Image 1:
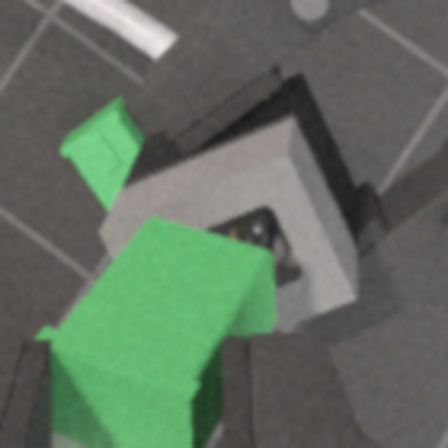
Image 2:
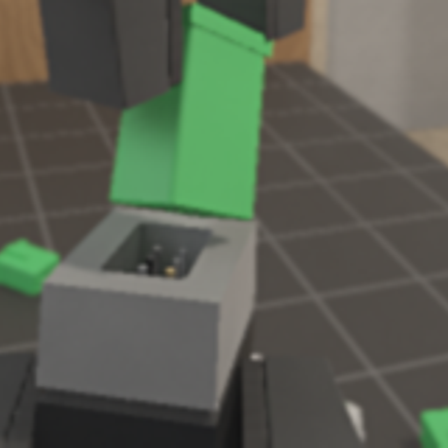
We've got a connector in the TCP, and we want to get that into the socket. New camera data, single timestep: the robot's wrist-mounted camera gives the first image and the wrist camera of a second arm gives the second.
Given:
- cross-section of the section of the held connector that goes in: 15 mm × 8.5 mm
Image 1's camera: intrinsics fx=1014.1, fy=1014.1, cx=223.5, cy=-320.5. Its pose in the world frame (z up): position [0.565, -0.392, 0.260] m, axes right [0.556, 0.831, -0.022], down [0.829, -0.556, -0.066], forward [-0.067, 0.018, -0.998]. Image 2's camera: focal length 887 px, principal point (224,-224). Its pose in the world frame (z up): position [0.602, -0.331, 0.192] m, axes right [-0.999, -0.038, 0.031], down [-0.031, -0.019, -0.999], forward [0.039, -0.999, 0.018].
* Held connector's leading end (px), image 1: (211,266)
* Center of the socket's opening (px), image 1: (225,264)
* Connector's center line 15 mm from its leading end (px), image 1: (139,373)
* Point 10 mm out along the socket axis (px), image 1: (211,323)
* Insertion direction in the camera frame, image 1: [0.15, -0.02, 0.99]
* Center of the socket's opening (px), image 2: (160,248)
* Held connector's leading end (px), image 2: (182,212)
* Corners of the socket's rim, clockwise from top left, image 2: (139,221), (215,229), (185,280), (97,270)
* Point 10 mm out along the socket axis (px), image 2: (165,149)
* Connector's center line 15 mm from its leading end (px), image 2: (198,67)
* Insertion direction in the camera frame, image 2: [-0.04, 0.99, -0.17]
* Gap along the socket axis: 3.8 mm
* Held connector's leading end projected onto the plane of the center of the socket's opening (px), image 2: (181,250)
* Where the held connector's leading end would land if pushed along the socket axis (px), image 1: (217,245)
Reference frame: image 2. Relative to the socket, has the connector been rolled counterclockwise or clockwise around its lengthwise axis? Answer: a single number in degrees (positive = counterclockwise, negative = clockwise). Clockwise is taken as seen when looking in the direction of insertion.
-25
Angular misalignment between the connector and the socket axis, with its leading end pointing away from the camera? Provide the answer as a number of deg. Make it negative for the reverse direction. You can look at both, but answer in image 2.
-19
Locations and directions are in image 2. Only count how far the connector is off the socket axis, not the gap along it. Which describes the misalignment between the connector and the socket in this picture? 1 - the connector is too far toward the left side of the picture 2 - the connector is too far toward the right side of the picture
2
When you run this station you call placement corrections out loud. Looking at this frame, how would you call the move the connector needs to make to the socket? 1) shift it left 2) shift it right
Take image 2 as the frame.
1
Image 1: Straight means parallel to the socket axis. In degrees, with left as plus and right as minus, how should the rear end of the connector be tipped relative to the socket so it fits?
-15°
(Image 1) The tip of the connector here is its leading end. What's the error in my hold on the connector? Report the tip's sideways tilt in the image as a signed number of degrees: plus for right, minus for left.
15°
